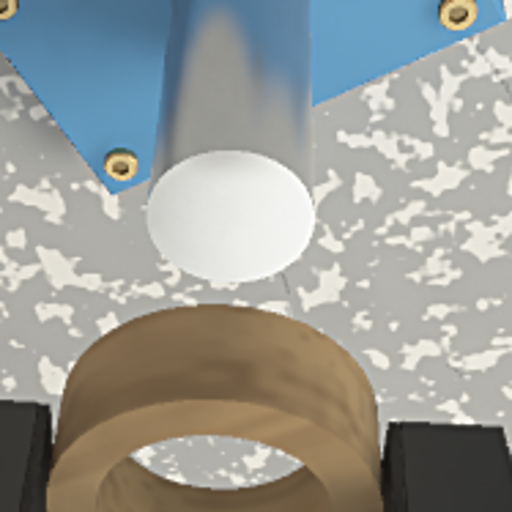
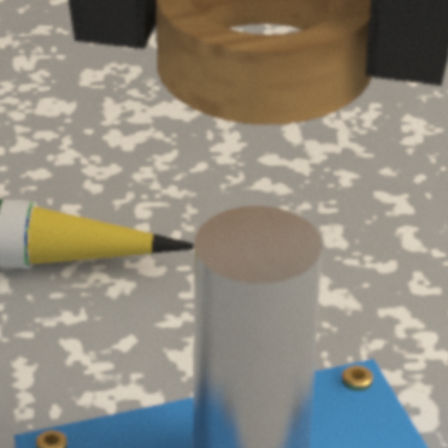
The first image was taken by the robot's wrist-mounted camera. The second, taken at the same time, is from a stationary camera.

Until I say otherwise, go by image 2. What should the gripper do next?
Move the grasped spacer 0.9 mm toward the camera. Then guide it straight on.
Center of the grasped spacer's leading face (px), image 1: (218, 417)
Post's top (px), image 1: (229, 219)
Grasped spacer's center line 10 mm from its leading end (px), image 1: (214, 495)
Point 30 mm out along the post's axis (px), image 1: (220, 405)
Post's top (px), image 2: (258, 243)
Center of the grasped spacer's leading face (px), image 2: (264, 64)
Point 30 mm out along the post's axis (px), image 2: (263, 83)
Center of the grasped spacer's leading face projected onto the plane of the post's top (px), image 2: (258, 240)
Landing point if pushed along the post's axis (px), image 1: (229, 213)
